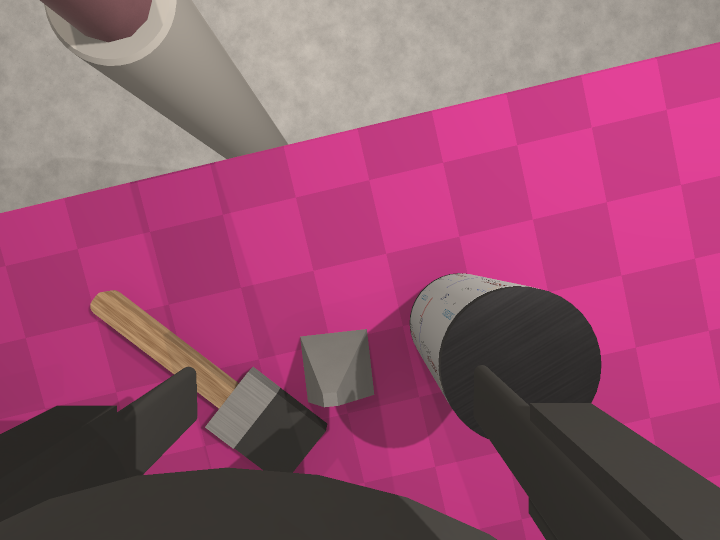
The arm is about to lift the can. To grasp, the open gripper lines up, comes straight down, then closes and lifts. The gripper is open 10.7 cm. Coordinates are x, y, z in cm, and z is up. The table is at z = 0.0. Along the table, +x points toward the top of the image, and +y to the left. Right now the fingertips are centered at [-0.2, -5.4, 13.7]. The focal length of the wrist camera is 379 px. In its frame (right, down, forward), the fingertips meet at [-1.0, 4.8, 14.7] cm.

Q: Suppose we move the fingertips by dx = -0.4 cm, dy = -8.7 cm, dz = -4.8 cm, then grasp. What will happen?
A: It's held firmly, and lifts cleanly.
